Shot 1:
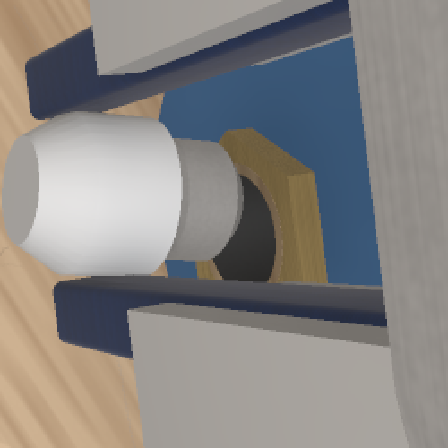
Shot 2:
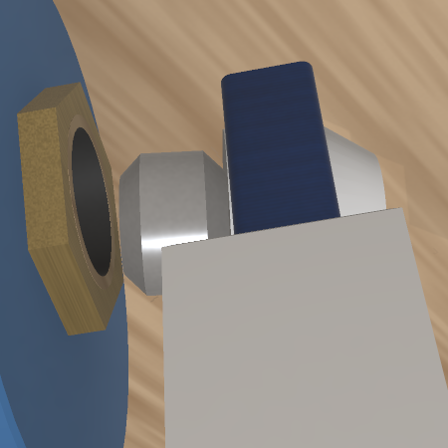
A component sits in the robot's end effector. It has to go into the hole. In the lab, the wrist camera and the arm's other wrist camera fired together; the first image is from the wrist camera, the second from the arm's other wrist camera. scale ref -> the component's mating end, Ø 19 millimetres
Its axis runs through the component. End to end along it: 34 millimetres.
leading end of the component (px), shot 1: [220, 201]
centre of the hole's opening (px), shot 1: [238, 234]
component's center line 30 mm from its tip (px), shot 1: [45, 191]
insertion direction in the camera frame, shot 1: [0.91, -0.12, 0.39]
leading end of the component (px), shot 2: [123, 225]
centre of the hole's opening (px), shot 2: [92, 201]
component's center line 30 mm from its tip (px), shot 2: [346, 214]
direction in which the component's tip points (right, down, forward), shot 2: [-1.00, 0.05, -0.01]
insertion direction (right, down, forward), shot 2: [-0.98, 0.17, 0.10]
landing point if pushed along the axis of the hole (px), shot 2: [103, 228]
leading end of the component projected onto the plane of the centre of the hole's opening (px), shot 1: [234, 199]

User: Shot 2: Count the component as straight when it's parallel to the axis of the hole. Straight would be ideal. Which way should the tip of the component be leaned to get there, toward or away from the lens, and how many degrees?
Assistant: Away from the lens, 7°

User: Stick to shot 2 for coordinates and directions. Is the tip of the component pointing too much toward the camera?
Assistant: Yes

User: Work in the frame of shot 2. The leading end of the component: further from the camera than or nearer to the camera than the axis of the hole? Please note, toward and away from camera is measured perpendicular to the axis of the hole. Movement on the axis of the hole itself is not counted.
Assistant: further

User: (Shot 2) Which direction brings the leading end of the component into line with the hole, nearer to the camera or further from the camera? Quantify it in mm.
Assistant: nearer, 4 mm

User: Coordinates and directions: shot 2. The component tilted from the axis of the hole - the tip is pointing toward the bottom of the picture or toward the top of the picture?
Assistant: up

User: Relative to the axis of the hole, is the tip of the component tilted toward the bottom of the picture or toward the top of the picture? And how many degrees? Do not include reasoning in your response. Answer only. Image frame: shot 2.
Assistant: up, 7°

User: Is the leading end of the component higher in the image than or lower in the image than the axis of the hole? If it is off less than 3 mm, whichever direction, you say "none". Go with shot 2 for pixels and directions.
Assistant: lower

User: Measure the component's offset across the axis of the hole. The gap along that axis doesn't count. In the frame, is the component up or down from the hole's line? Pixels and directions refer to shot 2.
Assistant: It's down from the line in the frame.
